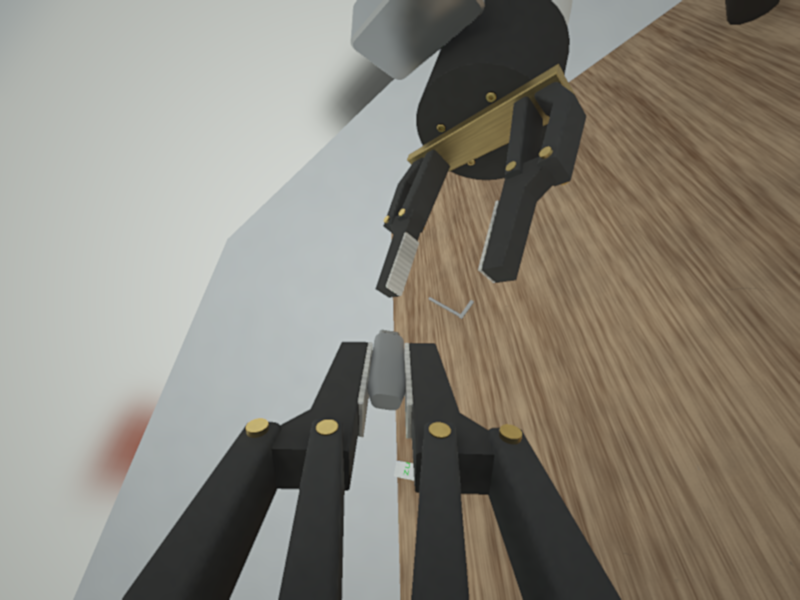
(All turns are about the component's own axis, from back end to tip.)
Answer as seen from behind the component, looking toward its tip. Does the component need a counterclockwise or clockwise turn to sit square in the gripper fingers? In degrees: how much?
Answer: counterclockwise, 8.4 deg

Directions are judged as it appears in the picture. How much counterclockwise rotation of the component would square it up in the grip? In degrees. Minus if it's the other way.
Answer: +8.4
